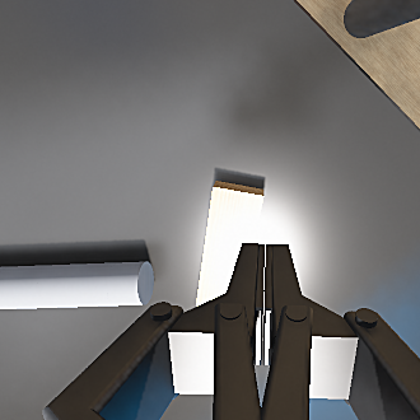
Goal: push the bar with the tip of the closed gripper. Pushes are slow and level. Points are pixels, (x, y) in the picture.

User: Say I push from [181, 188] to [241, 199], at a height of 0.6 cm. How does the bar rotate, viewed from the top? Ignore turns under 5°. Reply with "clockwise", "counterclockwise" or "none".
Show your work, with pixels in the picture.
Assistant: In the picture, it goes mostly right.
The center of mass is at [227, 254].
The push's line passes above the center of mass.
Pushing right, above the center of mass, turns it clockwise.
Answer: clockwise
